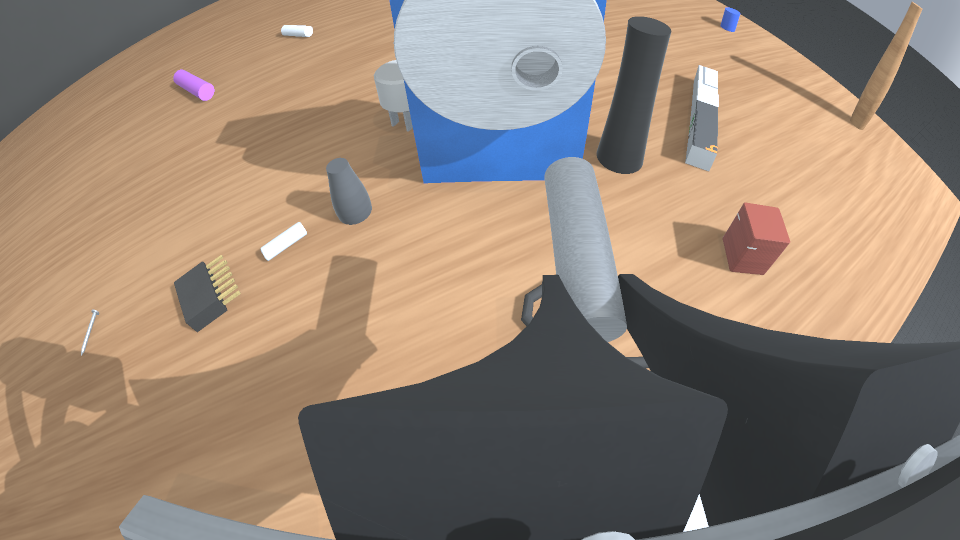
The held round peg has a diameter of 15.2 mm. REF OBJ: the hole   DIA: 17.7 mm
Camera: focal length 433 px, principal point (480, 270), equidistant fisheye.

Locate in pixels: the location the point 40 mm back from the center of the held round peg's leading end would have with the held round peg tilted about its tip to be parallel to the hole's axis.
(588, 292)
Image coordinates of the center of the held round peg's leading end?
(569, 175)
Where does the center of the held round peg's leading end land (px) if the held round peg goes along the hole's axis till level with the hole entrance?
(547, 67)
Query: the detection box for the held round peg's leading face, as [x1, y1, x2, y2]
[544, 157, 594, 193]
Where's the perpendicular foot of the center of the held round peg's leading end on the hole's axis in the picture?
(555, 178)
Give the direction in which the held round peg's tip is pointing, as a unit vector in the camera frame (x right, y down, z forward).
[0.00, -0.83, 0.56]
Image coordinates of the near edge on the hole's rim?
(533, 51)
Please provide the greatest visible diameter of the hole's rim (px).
44 px
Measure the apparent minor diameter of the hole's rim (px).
36 px
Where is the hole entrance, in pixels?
(537, 69)
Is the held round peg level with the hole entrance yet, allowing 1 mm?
No
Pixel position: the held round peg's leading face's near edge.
(566, 157)
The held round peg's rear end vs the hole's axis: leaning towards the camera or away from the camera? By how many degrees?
Towards, 1°
